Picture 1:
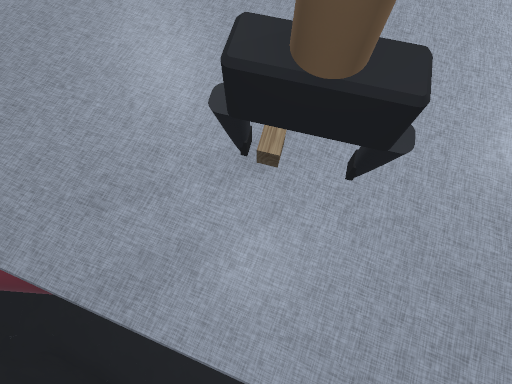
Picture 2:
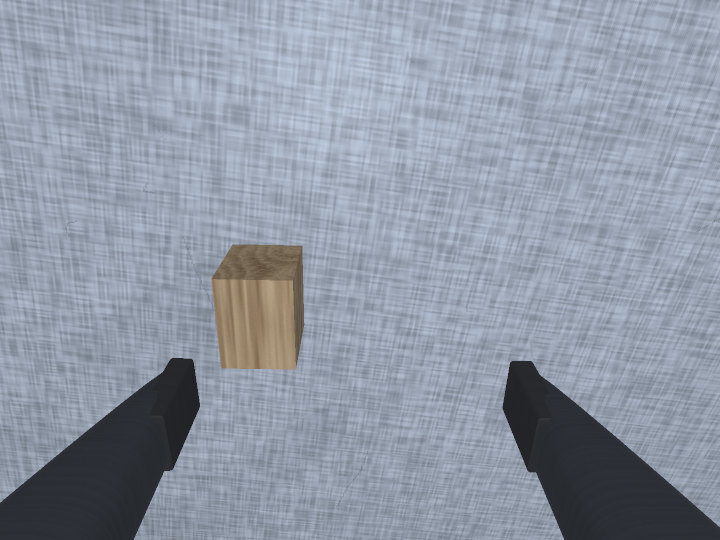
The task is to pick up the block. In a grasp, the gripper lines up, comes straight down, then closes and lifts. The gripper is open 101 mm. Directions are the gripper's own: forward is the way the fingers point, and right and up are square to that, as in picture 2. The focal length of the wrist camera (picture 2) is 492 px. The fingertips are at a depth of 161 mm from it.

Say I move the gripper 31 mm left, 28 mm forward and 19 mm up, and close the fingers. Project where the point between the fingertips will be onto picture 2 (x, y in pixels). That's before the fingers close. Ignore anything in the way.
(267, 292)

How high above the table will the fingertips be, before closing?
6 mm

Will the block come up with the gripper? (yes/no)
yes

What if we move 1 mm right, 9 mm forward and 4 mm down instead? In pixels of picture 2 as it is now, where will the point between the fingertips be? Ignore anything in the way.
(356, 378)
